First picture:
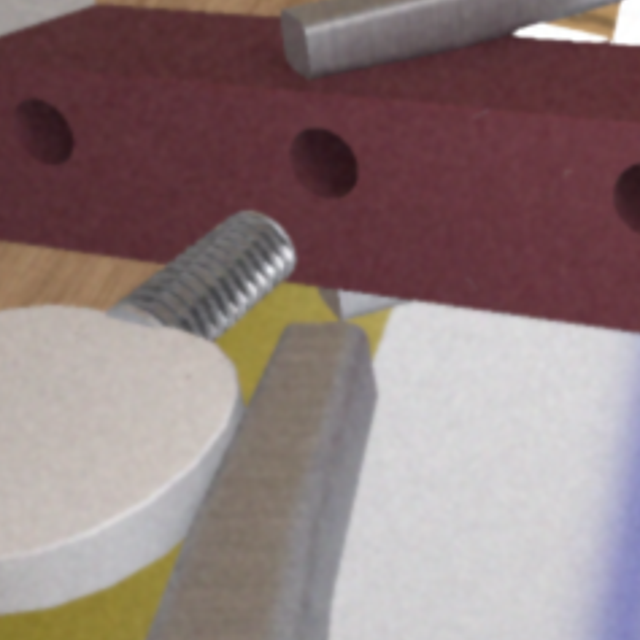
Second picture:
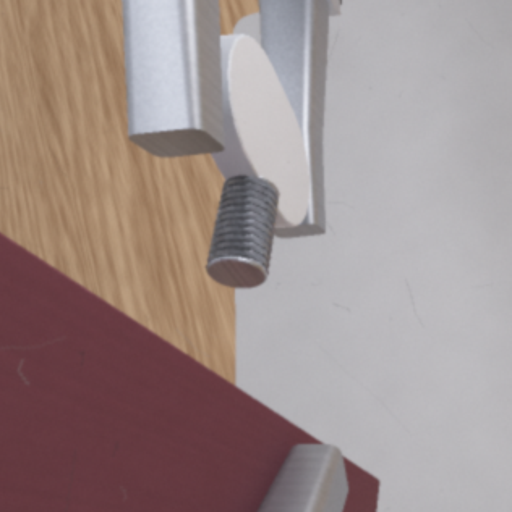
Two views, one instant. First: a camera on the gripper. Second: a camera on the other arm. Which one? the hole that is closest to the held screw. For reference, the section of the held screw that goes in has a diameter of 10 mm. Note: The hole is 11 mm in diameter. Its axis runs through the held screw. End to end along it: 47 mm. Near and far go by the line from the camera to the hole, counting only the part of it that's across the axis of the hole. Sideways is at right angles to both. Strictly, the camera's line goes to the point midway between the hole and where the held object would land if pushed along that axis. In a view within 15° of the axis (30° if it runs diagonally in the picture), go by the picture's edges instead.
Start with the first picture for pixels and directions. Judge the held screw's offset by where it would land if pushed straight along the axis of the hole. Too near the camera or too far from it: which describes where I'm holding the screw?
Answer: Too near the camera.

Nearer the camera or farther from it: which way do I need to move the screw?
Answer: Farther from it.

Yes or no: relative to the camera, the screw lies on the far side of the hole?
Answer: No

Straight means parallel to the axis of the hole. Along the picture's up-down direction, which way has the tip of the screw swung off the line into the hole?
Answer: Upward

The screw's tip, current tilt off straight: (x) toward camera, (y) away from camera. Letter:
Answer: x

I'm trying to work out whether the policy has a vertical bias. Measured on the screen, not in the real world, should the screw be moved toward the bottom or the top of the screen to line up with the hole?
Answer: Top

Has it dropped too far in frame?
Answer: Yes
